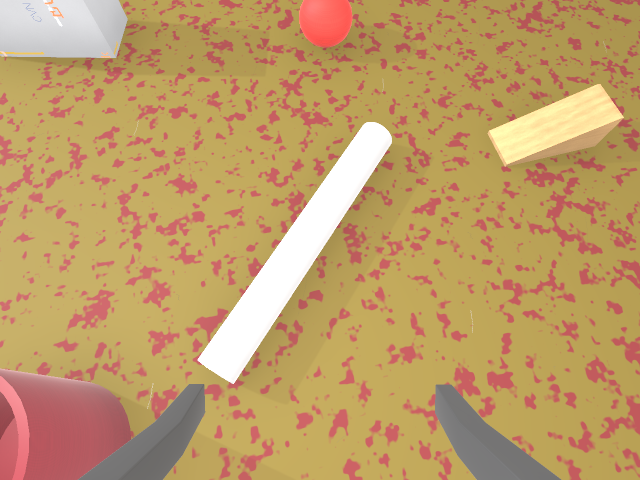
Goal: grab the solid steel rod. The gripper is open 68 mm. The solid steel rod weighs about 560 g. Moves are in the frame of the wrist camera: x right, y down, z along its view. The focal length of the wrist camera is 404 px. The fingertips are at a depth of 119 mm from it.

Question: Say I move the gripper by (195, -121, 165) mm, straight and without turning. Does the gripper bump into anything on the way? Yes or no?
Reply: Yes
